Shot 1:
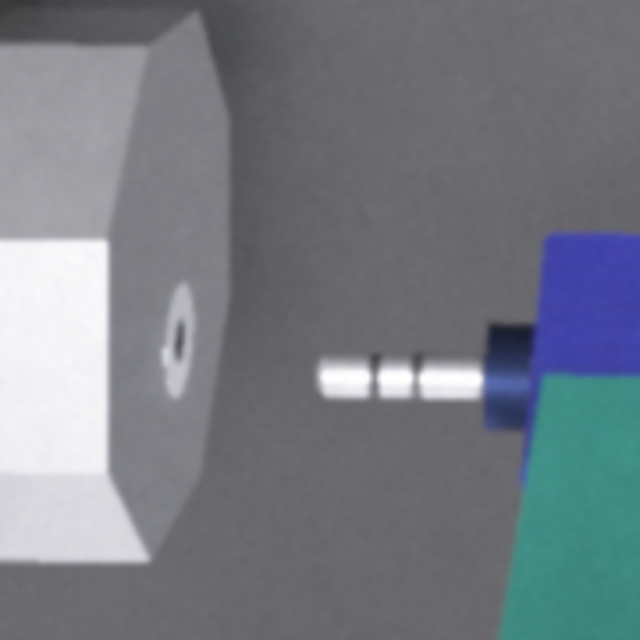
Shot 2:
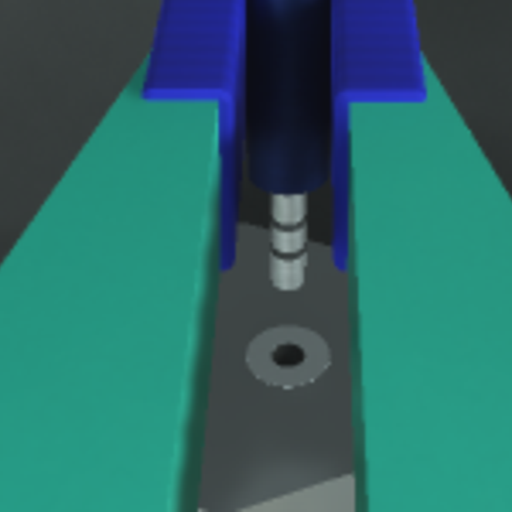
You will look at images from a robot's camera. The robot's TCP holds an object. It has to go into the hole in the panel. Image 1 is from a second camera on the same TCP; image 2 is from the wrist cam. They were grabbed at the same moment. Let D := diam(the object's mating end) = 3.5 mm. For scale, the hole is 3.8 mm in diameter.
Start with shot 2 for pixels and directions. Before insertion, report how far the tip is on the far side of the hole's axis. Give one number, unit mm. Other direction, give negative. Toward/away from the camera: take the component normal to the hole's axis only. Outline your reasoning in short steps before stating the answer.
Shot 2: tip at (288, 283), hole at (288, 355)
Shot 1: tip at (320, 374), hole at (179, 339)
Let g be the gap along the axis, d the offset away from shot 2's camera, and s the offset to the right in shot 2
s ≈ 0.0 mm
In shot 2 it looks 7.1 mm out along the axis: 0.76 g + 0.65 d = 7.1
In shot 1 it looks 11.7 mm out along the axis: 0.98 g + 0.16 d + 0.15 s = 11.7
Solving: g = 12.6 mm, d = -3.8 mm
So: -3.8
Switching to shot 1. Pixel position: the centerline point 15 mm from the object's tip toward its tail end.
(499, 376)
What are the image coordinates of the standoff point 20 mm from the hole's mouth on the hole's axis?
(413, 342)
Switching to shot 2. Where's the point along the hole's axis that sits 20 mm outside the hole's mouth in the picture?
(288, 202)
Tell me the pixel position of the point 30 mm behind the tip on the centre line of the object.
(288, 33)
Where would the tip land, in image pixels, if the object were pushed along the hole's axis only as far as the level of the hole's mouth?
(288, 381)
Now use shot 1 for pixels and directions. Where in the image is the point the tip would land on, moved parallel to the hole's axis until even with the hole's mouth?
(169, 372)
